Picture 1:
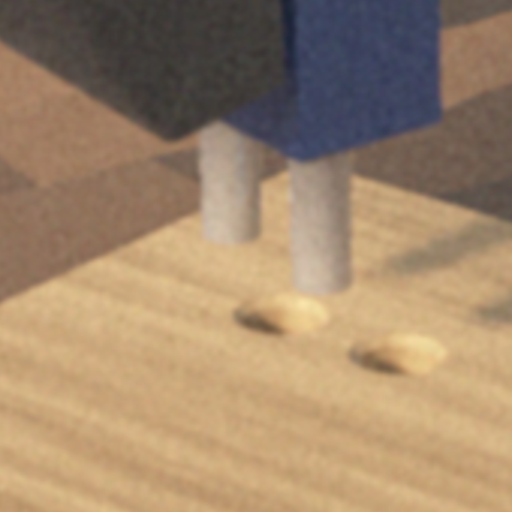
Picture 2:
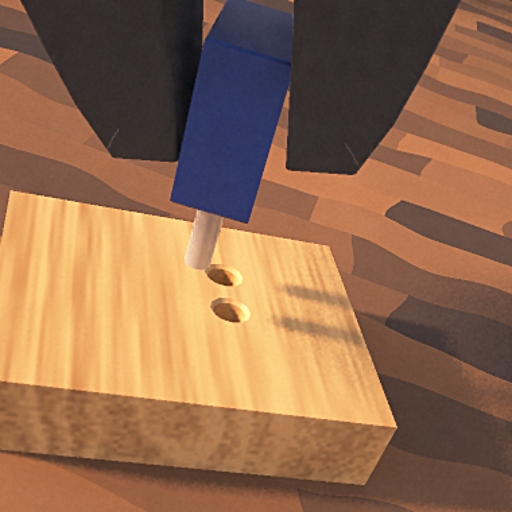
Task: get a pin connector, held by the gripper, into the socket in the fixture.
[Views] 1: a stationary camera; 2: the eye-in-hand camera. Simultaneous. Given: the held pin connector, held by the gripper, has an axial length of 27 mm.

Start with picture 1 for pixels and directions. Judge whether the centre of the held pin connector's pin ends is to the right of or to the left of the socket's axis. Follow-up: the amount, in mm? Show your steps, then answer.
Lower end at (277, 257), socket at (338, 334)
Gap along the axis ≈ 6.0 mm
Pushed straight in, it lands at (278, 362)
Its miss has a component of 59.7 px to the left
Scale that way ≈ 18.8 px/mm
Offset = 59.7 / 18.8 = 3.2 mm
Answer: left, 3.2 mm
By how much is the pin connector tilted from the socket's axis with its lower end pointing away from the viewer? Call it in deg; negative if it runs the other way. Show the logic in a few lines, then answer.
If it were straight, the pin connector would be seen about 67° from end-on
It's seen about 66° from end-on
Its top leans 67 - 66 = 1° toward the viewer, so its lower end points away from the viewer
Answer: 1
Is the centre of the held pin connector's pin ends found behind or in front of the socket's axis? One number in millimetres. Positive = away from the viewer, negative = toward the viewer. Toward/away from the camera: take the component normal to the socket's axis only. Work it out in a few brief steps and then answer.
Picture 1: lower end at (277, 257), socket at (338, 334)
Picture 2: lower end at (202, 246), socket at (227, 291)
Let g be the gap along the axis, d the offset away from picture 1's camera, and s the offset to the right in picture 1
s ≈ -3.2 mm
In picture 1 it looks 4.0 mm out along the axis: 0.91 g + 0.41 d = 4.0
In picture 2 it looks -4.6 mm across the axis (right is positive): 0.57 d + 0.82 s = -4.6
Solving: g = 6.0 mm, d = -3.5 mm
Answer: -3.5
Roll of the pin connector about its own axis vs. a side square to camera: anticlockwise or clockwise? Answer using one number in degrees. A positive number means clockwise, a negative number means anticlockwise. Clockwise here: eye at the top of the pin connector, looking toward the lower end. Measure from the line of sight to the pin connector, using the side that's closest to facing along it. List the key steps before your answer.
Across its lower end, its midline runs from (254, 264) to (300, 250)
Square to the camera, that would run from (248, 257) to (305, 257)
So it's rolled about 36° anticlockwise
Answer: -36
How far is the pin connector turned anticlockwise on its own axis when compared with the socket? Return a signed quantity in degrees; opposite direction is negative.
-15
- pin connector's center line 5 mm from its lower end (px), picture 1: (274, 169)
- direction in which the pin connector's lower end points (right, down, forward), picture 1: [0.05, 0.96, 0.26]
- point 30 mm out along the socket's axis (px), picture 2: (298, 65)
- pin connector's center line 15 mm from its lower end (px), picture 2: (231, 134)
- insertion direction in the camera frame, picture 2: [-0.25, 0.72, 0.65]
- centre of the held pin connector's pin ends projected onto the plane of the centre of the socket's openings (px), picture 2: (192, 285)
